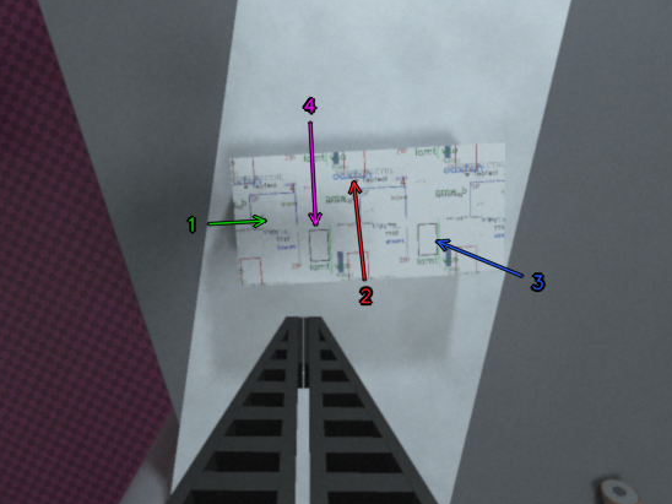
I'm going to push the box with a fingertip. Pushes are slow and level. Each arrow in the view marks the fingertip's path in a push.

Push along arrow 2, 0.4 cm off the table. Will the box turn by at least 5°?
No
